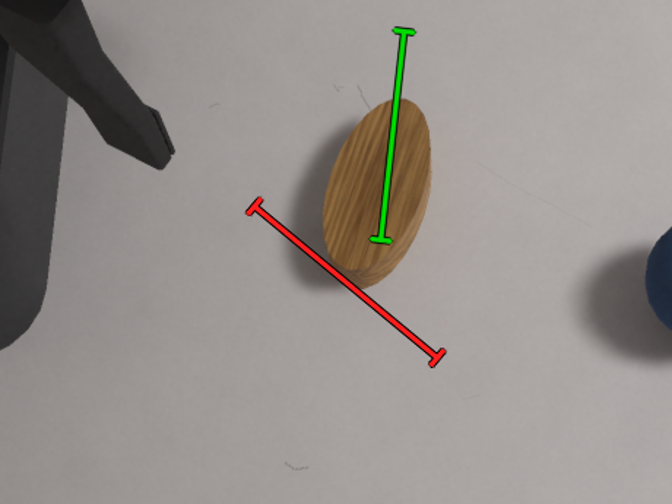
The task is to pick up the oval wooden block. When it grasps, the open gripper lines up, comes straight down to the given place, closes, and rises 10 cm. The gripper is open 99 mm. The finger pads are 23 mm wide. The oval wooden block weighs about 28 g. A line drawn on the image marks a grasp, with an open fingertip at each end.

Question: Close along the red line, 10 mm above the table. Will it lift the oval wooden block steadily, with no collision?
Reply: No.
